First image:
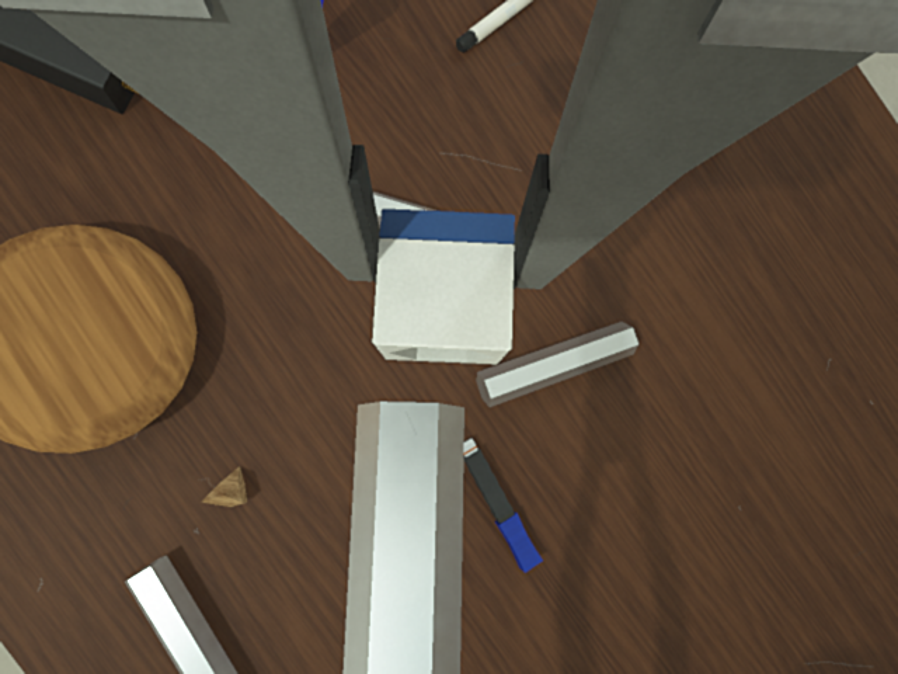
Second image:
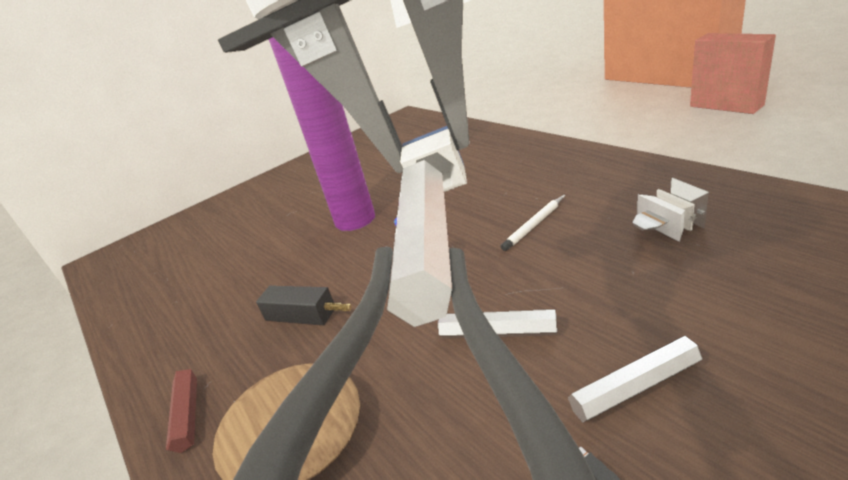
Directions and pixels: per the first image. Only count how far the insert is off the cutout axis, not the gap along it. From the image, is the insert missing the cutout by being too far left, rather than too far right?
Yes
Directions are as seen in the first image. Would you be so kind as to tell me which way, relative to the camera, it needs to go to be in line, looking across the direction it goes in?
Away from the camera
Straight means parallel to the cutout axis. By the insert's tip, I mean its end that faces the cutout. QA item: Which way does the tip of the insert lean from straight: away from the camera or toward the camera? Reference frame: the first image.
The tip leans 2° away from the camera.
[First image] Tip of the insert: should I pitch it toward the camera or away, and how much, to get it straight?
Toward, 2°
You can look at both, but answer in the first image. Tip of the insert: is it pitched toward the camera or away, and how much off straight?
Away, 2°
